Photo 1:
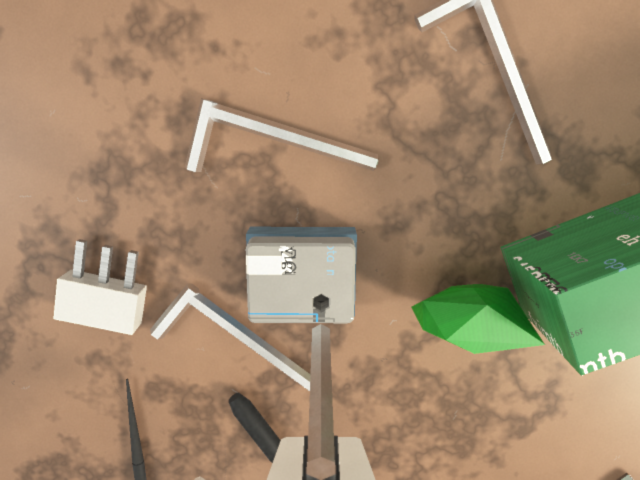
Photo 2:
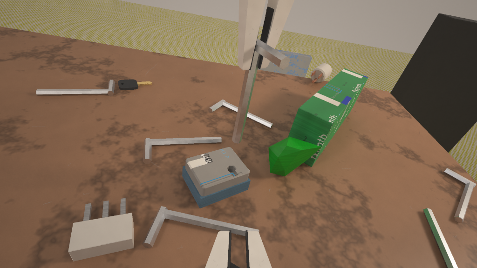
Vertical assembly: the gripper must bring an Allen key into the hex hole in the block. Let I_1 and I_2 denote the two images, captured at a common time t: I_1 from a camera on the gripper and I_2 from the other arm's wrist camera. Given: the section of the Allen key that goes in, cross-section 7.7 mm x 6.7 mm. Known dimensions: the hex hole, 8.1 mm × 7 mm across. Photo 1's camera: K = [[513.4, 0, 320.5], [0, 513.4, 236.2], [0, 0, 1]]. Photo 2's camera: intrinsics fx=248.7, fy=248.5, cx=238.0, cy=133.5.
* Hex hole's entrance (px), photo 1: x=321, y=302
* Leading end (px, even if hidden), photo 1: x=321, y=332
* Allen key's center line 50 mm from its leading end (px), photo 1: x=321, y=410
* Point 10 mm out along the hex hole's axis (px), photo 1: x=321, y=312
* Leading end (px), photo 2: x=236, y=141
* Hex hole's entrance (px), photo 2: x=231, y=168
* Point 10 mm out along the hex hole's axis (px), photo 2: x=233, y=160
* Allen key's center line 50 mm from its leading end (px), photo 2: x=248, y=85
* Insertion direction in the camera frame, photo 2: [-0.17, 0.78, 0.60]
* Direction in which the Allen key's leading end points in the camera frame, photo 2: [-0.17, 0.78, 0.60]
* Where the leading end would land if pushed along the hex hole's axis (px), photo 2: x=230, y=167
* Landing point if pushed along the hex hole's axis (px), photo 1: x=321, y=301
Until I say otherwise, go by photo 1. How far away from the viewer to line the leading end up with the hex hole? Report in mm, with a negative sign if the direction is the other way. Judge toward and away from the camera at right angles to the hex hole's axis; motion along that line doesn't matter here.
0.9
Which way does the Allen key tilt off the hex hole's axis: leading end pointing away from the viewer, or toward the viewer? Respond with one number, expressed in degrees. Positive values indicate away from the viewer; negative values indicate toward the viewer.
0.0
